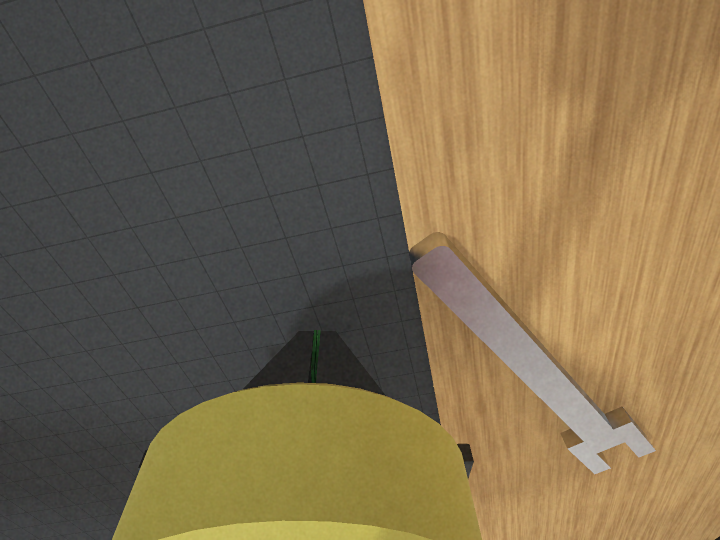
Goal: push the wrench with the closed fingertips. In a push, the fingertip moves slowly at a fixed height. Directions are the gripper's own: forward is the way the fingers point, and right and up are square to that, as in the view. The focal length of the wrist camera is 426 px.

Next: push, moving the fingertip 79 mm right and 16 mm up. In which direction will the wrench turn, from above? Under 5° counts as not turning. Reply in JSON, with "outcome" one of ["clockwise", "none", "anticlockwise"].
{"outcome": "clockwise"}

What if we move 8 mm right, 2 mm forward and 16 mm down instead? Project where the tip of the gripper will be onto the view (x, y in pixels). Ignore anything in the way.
(341, 368)
